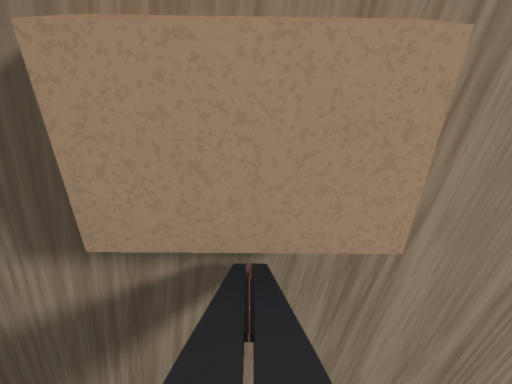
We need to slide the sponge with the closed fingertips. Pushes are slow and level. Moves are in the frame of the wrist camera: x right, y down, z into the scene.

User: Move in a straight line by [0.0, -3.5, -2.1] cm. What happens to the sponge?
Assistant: It slides along with almost no turn.

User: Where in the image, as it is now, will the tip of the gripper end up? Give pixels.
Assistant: [249, 173]

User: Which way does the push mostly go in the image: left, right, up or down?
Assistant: up

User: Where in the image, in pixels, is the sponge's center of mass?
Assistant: [245, 139]

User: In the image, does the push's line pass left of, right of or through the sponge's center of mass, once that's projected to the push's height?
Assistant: Through it
